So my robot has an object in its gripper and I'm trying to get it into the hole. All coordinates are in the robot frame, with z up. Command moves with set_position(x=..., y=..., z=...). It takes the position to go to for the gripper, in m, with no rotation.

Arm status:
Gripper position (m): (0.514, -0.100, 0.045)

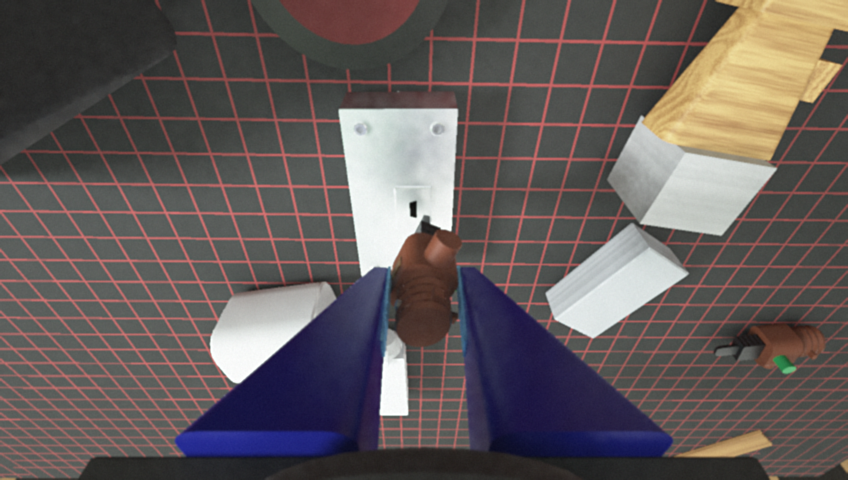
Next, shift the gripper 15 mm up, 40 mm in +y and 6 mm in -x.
set_position(x=0.508, y=-0.060, z=0.060)
